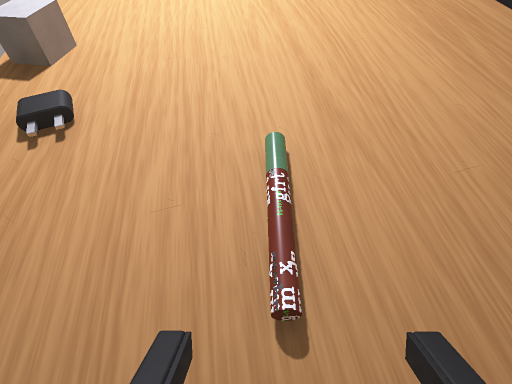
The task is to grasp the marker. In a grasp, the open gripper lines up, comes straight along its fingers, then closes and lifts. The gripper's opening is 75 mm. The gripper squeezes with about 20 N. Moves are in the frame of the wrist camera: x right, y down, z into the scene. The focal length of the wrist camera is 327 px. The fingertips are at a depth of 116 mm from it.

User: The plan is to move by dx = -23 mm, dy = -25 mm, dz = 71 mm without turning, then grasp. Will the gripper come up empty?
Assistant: Yes

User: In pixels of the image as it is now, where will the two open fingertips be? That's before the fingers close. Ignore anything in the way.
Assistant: (176, 242) and (308, 241)

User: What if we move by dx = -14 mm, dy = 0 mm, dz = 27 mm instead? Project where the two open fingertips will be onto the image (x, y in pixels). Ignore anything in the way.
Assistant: (172, 315) and (344, 315)

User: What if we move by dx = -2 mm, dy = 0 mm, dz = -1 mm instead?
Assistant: (185, 345) and (400, 346)

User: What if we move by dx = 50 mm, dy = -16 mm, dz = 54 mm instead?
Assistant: (308, 264) and (454, 263)
